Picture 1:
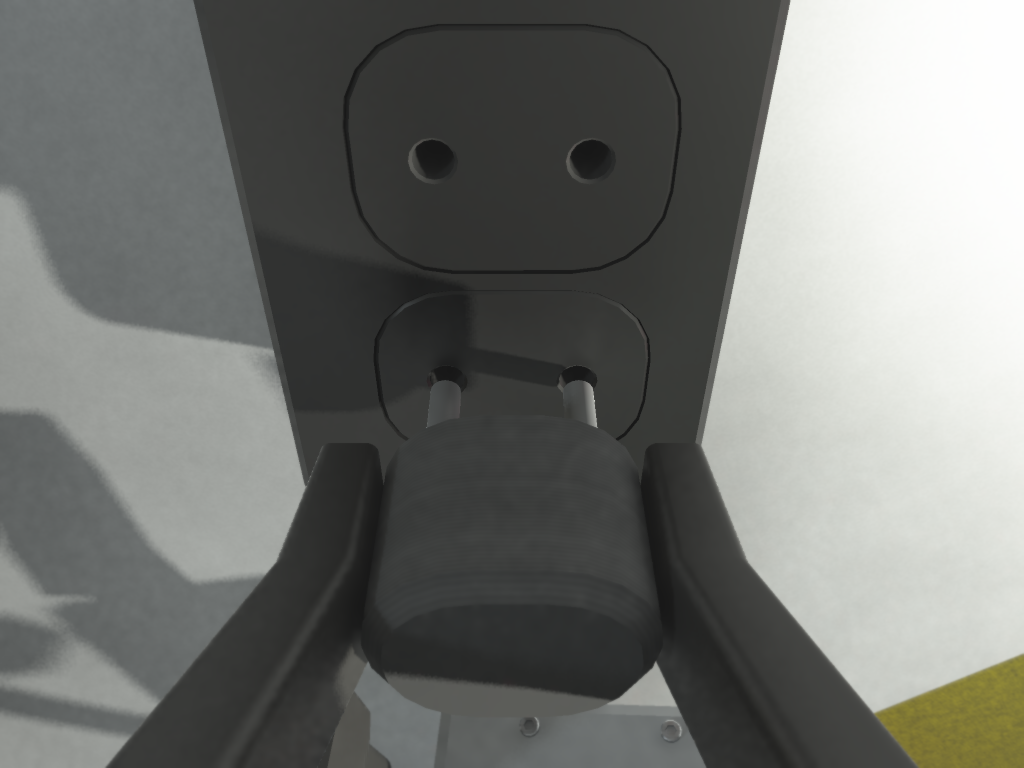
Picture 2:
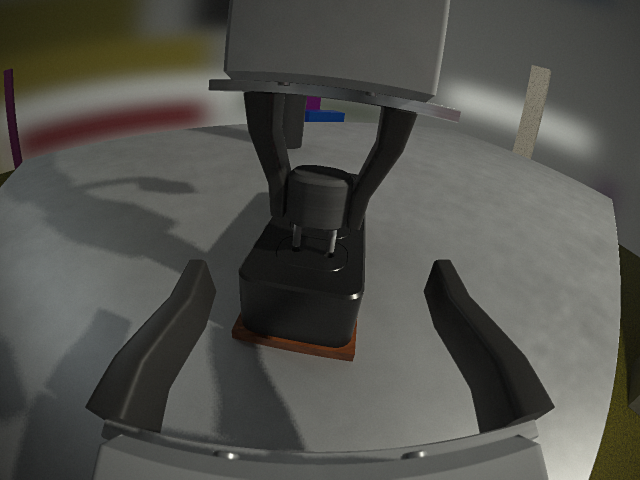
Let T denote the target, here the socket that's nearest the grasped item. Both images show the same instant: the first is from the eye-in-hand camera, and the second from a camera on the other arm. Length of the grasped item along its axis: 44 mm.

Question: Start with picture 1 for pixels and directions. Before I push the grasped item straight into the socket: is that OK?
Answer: Yes. It's lined up and straight, so slide it straight in.
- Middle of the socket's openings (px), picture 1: x=512, y=381
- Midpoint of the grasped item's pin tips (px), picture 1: x=512, y=389
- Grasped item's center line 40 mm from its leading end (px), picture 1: x=512, y=629
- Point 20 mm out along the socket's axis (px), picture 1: x=512, y=481
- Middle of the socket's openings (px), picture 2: x=312, y=252
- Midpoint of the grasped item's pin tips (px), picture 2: x=312, y=248
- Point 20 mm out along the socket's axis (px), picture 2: x=316, y=220
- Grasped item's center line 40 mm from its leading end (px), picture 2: x=321, y=180
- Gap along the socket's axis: 2.2 mm
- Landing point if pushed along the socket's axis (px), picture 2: x=312, y=251
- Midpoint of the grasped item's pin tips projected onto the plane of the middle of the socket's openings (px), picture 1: x=511, y=379
